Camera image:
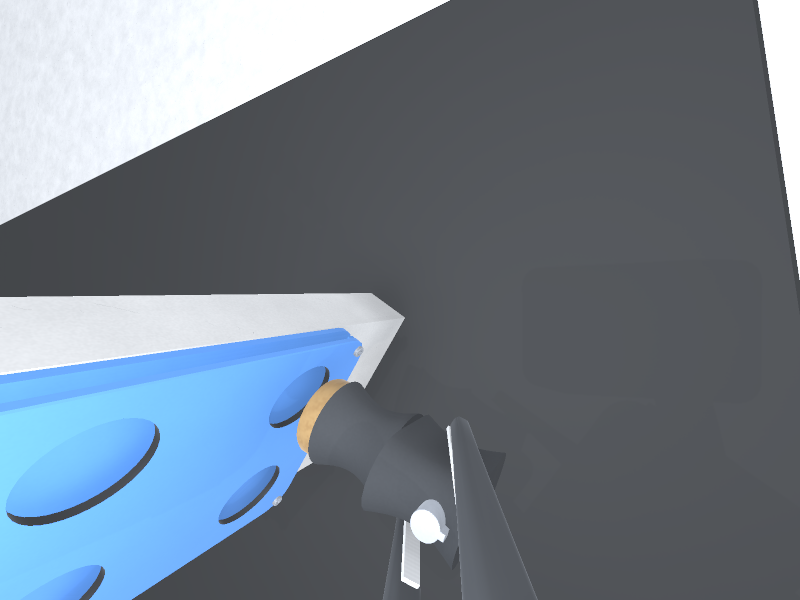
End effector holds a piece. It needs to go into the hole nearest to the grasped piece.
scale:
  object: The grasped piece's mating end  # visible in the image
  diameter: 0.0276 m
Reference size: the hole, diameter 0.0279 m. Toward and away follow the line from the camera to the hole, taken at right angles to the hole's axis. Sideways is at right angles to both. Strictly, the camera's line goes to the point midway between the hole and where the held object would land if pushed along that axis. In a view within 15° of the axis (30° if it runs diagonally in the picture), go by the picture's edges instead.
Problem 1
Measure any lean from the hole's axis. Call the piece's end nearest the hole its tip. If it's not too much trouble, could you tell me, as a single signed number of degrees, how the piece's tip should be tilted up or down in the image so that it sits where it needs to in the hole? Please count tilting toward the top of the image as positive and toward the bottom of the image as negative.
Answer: +11.2°

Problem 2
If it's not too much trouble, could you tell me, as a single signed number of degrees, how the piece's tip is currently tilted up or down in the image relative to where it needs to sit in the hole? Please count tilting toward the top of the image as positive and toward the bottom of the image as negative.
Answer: -11.2°

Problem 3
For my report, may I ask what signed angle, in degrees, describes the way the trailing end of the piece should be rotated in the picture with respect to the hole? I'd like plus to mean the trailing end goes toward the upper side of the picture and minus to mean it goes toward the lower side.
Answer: -11.2°

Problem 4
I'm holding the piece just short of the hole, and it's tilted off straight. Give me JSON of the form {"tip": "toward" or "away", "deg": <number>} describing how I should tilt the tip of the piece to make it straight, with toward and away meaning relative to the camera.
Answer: {"tip": "toward", "deg": 9.0}

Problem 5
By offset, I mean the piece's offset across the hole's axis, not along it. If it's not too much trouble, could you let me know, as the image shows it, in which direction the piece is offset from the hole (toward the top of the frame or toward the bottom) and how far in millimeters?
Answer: Toward the top of the frame, 1.2 mm

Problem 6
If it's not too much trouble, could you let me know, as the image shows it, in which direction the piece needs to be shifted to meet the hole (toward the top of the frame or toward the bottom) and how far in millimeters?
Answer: Toward the bottom of the frame, 1.2 mm

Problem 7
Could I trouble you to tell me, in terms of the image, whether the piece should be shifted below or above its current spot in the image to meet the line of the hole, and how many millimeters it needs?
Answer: Below, 1.2 mm
